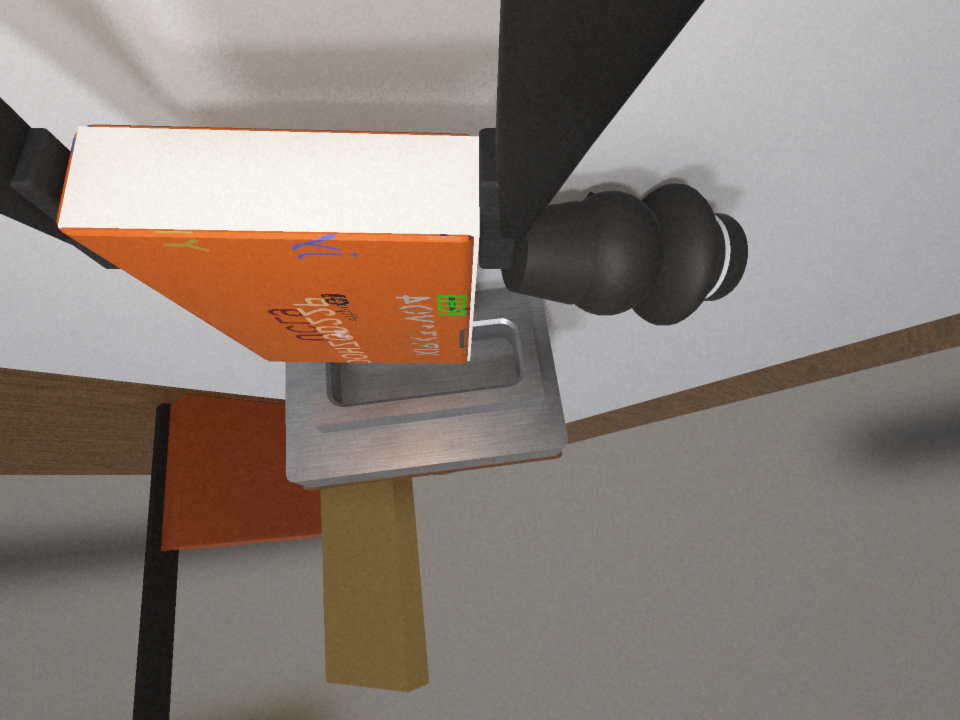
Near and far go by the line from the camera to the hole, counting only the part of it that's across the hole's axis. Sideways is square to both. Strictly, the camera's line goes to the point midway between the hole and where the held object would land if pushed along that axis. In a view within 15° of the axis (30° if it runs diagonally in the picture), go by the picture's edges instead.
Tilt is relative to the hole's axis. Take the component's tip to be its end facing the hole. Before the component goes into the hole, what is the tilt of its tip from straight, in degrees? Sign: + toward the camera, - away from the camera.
-6°
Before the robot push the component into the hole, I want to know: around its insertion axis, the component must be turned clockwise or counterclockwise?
Counterclockwise
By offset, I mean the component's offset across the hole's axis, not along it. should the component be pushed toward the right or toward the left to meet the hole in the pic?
toward the right
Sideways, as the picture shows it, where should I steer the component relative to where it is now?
Further right
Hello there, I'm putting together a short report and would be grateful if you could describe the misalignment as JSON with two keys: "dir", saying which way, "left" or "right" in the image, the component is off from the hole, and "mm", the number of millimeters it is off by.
{"dir": "left", "mm": 13.8}
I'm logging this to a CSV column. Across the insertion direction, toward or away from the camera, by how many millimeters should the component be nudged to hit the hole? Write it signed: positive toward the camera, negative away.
6.5
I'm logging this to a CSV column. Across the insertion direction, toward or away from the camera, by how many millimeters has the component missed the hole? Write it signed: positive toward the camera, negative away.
-6.5
